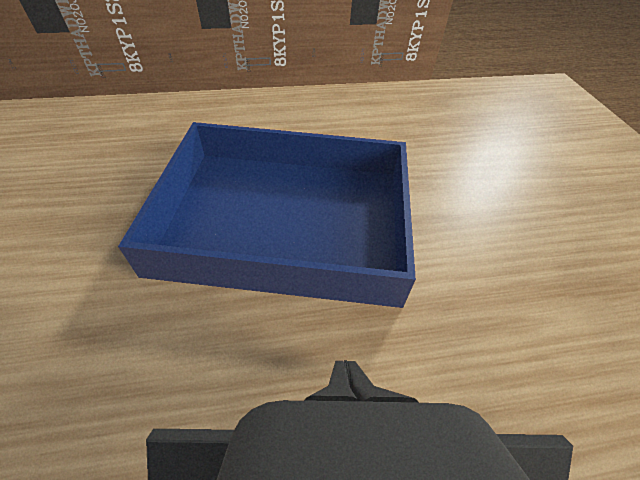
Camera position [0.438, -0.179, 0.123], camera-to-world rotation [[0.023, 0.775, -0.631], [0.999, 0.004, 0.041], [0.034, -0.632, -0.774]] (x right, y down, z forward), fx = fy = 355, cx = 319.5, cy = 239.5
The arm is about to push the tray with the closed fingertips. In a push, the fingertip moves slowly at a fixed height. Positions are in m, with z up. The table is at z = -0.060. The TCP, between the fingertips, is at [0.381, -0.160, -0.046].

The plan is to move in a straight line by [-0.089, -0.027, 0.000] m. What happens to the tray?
It slides along with almost no turn.
